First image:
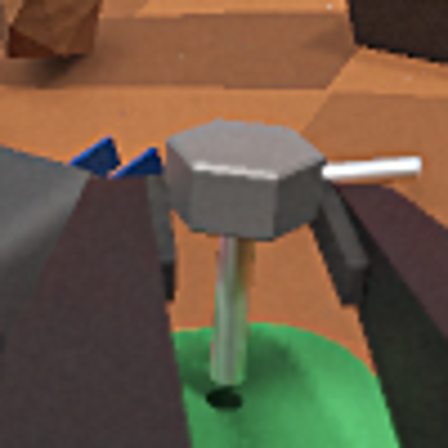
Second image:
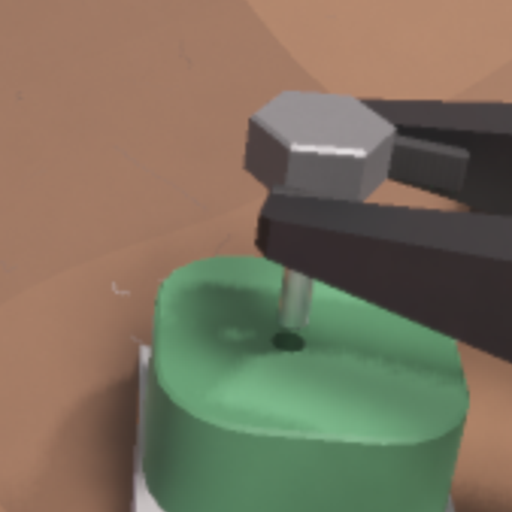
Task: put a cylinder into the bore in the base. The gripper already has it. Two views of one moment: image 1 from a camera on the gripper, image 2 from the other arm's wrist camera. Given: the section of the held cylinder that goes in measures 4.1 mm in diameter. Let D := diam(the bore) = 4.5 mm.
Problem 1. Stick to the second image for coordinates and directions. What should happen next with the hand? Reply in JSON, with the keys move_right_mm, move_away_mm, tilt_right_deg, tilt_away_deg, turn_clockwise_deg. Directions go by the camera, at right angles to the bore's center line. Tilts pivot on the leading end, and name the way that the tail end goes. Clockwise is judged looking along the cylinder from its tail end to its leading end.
{"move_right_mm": 0.0, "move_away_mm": -0.1, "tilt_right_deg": 0, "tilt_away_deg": 0, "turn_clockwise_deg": 0}
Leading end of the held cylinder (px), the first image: [226, 381]
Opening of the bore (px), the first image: [224, 400]
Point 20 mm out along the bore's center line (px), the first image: [236, 245]
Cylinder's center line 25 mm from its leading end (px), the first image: [242, 182]
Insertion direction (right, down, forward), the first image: [-0.03, 0.93, 0.35]
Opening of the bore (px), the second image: [288, 341]
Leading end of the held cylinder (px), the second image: [291, 324]
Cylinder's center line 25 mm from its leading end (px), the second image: [318, 152]
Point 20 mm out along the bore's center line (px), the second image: [309, 207]
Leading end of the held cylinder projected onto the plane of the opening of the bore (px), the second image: [289, 341]
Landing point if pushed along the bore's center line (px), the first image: [224, 400]

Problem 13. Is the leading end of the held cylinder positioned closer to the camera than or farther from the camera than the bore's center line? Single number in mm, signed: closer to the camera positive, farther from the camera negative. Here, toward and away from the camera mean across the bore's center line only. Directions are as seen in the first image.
0.0
